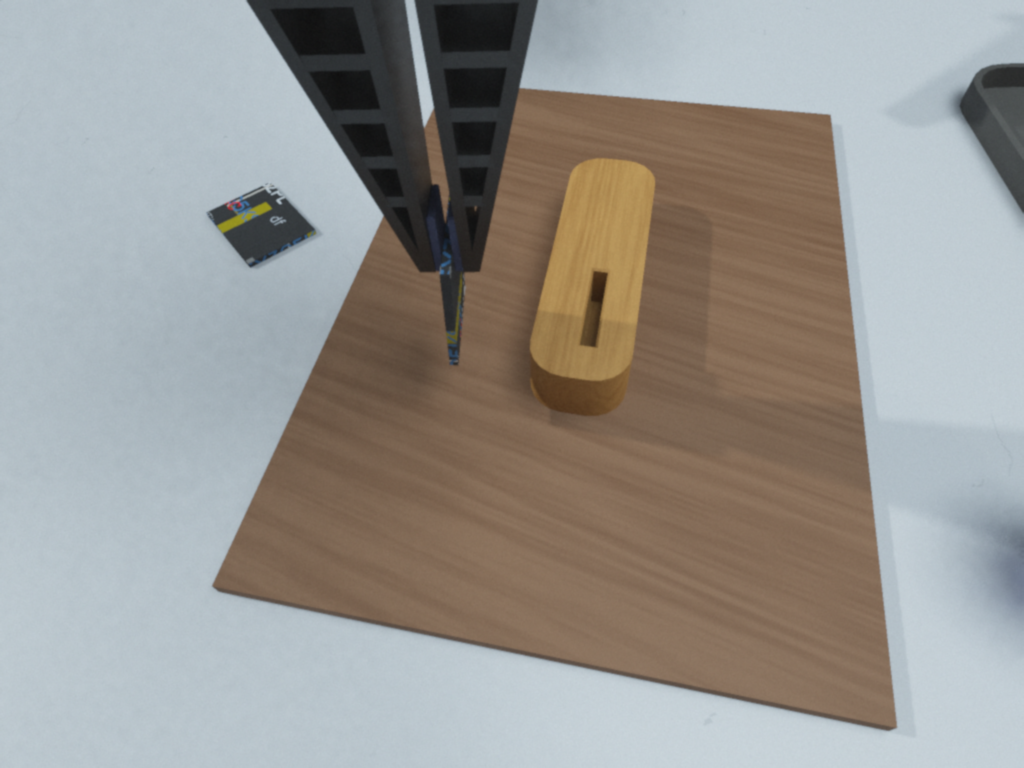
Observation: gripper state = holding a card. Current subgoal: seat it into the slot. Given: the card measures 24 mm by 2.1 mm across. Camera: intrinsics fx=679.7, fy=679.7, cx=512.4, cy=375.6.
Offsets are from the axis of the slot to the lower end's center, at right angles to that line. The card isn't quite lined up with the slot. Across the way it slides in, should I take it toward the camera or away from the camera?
away
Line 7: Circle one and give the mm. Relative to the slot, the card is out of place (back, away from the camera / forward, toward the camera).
Forward, toward the camera, 8.8 mm
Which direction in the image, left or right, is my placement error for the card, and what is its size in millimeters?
Left, 34.5 mm
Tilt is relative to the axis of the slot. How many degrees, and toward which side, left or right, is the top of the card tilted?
2.6 degrees, right
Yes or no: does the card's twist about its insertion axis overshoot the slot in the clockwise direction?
No
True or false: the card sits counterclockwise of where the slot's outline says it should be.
True.
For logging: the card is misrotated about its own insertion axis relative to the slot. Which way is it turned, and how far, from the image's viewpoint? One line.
counterclockwise 9.9 degrees
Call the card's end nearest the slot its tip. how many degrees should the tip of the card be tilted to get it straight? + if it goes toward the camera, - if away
+2.4°
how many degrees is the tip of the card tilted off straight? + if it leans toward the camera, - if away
-2.4°
